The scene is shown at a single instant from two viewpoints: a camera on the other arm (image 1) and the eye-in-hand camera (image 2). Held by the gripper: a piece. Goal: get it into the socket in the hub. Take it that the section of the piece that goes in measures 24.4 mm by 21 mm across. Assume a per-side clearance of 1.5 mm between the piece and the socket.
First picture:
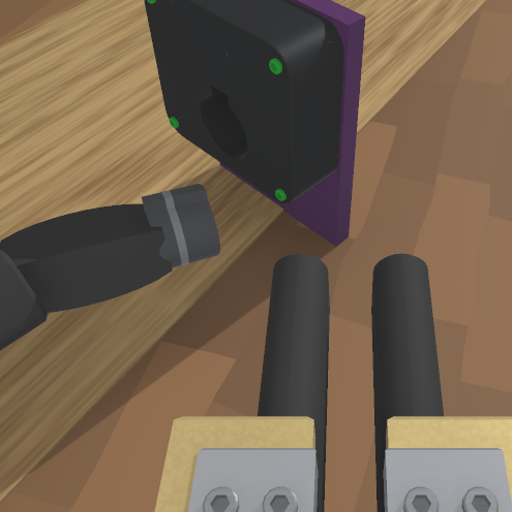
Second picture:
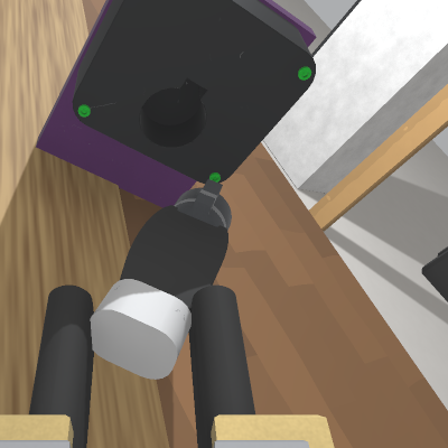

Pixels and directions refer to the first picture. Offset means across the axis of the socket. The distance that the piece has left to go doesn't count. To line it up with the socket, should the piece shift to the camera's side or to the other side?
the other side

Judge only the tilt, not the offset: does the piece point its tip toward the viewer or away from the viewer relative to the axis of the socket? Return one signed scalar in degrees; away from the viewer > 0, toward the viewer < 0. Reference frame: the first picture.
-15.8

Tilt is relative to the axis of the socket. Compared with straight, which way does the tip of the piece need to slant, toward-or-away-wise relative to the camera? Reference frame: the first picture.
Away from the camera

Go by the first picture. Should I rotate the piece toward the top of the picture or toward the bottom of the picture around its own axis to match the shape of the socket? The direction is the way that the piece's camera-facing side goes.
down
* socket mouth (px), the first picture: (222, 127)
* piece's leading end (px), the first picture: (211, 224)
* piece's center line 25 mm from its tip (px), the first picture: (133, 244)
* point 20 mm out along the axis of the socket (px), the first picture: (176, 153)
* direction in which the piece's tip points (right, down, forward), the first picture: [0.90, -0.26, 0.35]
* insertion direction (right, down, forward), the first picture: [0.66, -0.52, 0.54]
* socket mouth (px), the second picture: (172, 119)
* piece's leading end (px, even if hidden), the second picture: (203, 213)
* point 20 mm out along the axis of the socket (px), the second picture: (175, 151)
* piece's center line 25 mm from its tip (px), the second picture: (184, 247)
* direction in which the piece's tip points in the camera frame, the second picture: [0.34, -0.52, 0.79]
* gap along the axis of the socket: 25.2 mm
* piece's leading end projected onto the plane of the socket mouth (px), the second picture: (198, 171)
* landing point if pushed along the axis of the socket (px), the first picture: (267, 187)

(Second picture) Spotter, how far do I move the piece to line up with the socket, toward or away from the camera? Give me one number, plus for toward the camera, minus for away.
+24.5 mm
